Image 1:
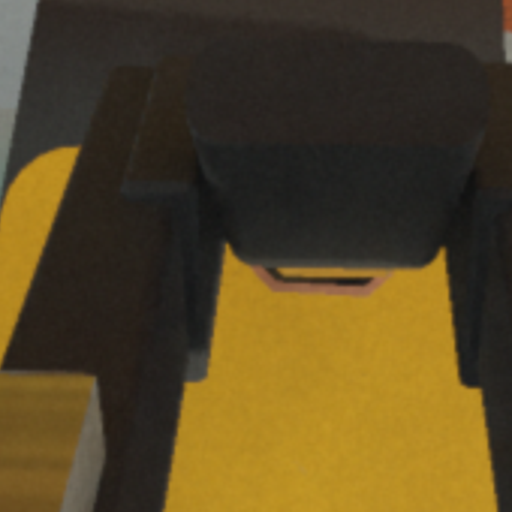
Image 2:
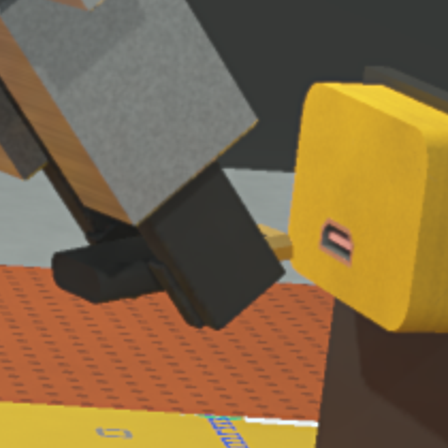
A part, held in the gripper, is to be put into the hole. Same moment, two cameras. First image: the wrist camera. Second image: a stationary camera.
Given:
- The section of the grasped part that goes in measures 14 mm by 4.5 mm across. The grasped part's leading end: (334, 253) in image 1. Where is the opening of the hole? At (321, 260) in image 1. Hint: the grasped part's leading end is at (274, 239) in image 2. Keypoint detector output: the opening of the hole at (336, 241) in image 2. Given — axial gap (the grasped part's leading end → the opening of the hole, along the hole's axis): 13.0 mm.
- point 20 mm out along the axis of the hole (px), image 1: (355, 249)
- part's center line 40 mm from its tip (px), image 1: (336, 104)
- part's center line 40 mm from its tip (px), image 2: (87, 275)
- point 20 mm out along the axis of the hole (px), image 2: (238, 237)
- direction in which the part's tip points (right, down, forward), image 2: [0.92, -0.19, 0.35]
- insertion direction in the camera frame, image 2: [0.97, 0.01, 0.24]
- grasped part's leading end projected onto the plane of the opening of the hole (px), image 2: (338, 241)
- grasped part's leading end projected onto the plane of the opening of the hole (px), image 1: (314, 260)
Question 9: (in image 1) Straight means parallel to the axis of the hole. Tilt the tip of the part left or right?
Left
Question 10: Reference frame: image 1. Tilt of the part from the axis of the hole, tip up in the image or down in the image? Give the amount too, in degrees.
down, 10°
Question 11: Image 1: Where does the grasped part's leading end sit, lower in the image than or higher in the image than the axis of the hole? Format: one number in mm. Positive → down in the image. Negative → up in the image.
0
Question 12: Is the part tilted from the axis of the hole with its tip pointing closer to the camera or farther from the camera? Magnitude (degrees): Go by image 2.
farther, 8°
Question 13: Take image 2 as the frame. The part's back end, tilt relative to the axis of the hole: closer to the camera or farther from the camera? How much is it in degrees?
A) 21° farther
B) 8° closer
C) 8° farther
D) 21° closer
B
